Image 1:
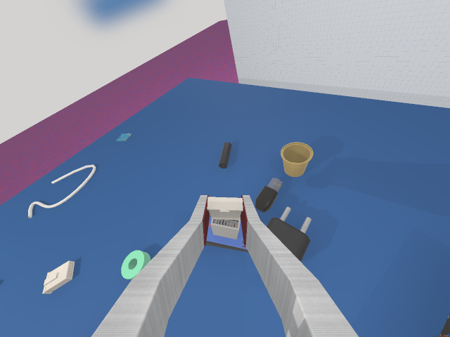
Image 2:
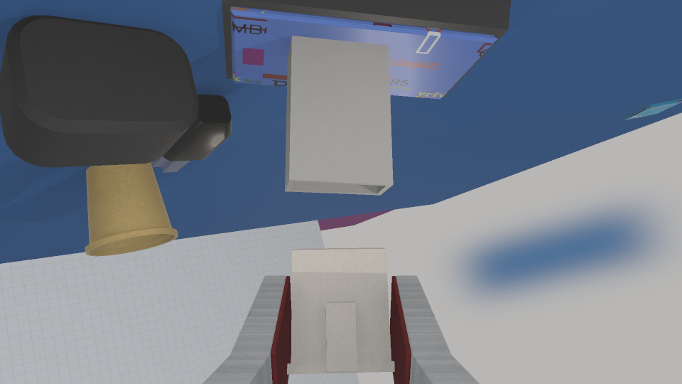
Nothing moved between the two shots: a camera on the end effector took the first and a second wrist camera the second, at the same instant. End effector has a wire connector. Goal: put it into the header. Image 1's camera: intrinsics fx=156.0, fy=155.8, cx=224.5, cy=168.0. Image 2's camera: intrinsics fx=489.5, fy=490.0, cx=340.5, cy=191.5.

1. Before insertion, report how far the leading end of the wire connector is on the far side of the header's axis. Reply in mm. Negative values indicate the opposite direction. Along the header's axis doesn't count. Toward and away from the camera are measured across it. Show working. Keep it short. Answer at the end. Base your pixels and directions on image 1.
Image 1: leading end at [225, 214], header at [225, 220]
Image 2: leading end at [338, 251], header at [337, 188]
Let g be the gap along the axis, d the offset away from image 1's camera, and s the offset to the right in image 1
s ≈ -0.1 mm
In image 1 it looks 4.5 mm out along the axis: 0.3 g + 0.95 d = 4.5
In image 2 it looks 14.2 mm out along the axis: 0.97 g + 0.24 d = 14.2
Solving: g = 14.6 mm, d = 0.1 mm
=> +0.1
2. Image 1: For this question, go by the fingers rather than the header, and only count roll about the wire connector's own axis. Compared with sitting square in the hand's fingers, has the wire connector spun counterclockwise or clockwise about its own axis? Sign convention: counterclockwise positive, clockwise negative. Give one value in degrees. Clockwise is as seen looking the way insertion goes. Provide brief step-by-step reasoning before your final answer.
Across its leading end, its midline runs from [212, 214] to [239, 215]
Square in the fingers, that would run from [212, 214] to [239, 214]
So it's rolled about 2° clockwise
=> -2
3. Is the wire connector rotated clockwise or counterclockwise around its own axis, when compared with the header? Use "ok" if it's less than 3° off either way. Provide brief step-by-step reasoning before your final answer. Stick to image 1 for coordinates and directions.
Across its leading end, its midline runs from [212, 214] to [239, 215]
Matched to the header, that would run from [212, 212] to [239, 217]
So it's rolled about 9° counterclockwise
=> Counterclockwise
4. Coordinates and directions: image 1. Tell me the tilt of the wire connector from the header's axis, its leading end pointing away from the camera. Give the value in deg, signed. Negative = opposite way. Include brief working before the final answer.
If it were straight, the wire connector would be seen about 19° from end-on
It's seen about 15° from end-on
Its tail end leans 19 - 15 = 4° towards the camera, so its leading end points away from the camera
=> +4
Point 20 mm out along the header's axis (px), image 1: [225, 212]
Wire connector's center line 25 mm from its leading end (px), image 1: [225, 203]
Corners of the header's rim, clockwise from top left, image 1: [214, 213], [239, 218], [237, 228], [212, 223]
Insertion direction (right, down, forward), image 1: [0.01, 0.59, 0.81]
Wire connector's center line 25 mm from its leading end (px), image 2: [340, 368]
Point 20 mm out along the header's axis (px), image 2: [338, 275]
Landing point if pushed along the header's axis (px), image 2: [338, 188]
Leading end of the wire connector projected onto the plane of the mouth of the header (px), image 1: [225, 220]
